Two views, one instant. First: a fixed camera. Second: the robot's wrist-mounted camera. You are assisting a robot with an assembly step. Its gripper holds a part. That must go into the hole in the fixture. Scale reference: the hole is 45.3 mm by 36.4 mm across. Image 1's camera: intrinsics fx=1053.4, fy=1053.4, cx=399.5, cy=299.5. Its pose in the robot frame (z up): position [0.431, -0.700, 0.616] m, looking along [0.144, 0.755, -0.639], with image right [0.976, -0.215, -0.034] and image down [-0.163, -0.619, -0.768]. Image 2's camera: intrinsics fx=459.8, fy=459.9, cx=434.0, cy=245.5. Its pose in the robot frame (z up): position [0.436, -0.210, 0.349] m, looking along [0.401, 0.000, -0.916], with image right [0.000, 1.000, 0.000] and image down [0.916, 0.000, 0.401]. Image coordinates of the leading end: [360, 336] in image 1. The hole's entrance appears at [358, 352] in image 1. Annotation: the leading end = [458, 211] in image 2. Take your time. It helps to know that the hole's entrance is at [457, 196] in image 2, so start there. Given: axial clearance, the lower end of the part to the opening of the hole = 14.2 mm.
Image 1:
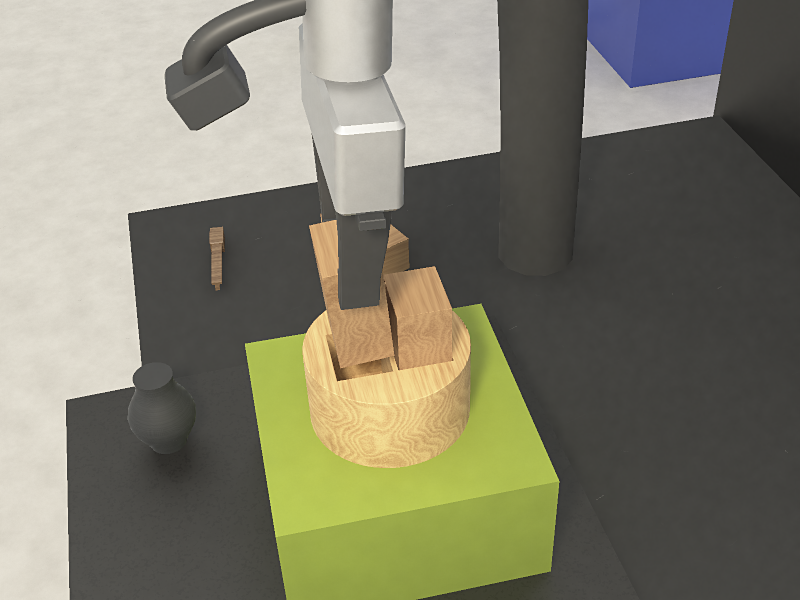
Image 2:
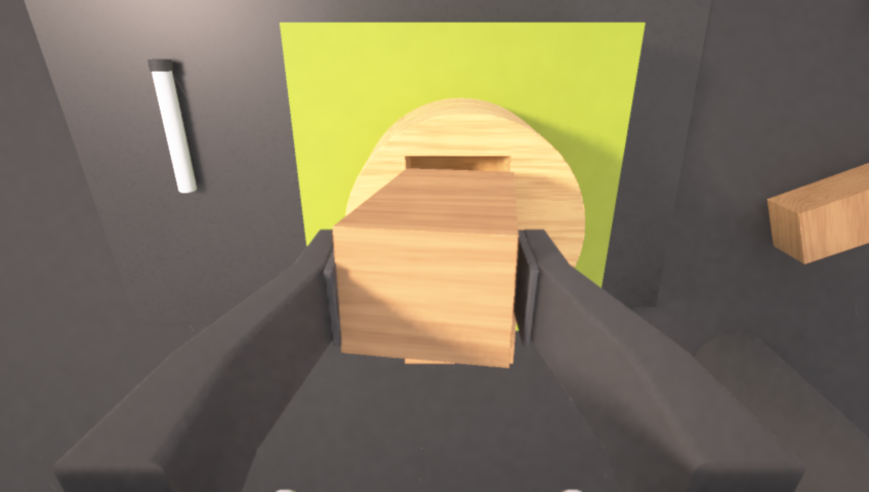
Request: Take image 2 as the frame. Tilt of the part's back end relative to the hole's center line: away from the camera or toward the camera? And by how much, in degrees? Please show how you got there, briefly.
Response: Leading end at [458, 211]
50 mm back along its center line: [442, 251]
If it were straight, that would be at [465, 264]
The difference has a component of 14.9 px toward the camera
At about 2.87 px/mm, that's 14.9 / 2.87 = 5.2 mm
Its back end leans asin(5.2 / 50) = 6° that way, so its leading end points away from the camera
Answer: toward, 6°
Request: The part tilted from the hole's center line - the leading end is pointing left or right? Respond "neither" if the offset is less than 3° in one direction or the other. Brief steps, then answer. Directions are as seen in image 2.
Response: Leading end at [458, 211]
50 mm back along its center line: [442, 251]
If it were straight, that would be at [465, 264]
The difference has a component of 21.6 px left
At about 3.17 px/mm, that's 21.6 / 3.17 = 6.8 mm
Its back end leans asin(6.8 / 50) = 8° that way, so its leading end points right
Answer: right
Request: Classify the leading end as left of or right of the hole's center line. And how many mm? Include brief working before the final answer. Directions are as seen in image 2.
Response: Leading end at [458, 211], hole at [457, 196]
Gap along the axis ≈ 14.2 mm
Pushed straight in, it lands at [456, 201]
Its miss has a component of 0.9 px left
Scale that way ≈ 2.26 px/mm
Offset = 0.9 / 2.26 = 0.4 mm
Answer: left, 0.4 mm
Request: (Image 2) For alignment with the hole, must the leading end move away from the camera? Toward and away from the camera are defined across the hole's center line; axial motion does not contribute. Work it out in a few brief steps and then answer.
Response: Image 2: leading end at [458, 211], hole at [457, 196]
Image 1: leading end at [360, 336], hole at [358, 352]
Let g be the gap along the axis, d the offset away from image 2's camera, and s the offset to the right in image 2
s ≈ -0.4 mm
In image 2 it looks 6.3 mm out along the axis: 0.3 g + 0.95 d = 6.3
In image 1 it looks 10.6 mm out along the axis: 0.74 g + 0.19 d + 0.65 s = 10.6
Solving: g = 14.1 mm, d = 2.2 mm
Answer: no
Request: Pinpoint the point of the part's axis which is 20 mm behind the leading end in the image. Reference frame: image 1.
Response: [357, 316]
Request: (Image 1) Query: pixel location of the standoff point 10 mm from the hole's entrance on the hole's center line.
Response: [357, 341]
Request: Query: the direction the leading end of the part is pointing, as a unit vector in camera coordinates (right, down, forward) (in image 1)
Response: [0.08, 0.65, 0.76]
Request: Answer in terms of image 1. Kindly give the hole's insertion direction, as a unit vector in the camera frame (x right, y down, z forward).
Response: [0.03, 0.77, 0.64]
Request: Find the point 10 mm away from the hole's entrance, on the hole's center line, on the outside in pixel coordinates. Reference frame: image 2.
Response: [458, 203]
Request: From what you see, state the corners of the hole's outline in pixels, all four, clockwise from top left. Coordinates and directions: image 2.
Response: [404, 155], [511, 155], [505, 234], [406, 234]
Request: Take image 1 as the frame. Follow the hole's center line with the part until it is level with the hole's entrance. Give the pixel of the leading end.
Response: [361, 352]
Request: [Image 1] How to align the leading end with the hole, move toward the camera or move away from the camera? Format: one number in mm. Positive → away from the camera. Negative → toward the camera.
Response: -0.2
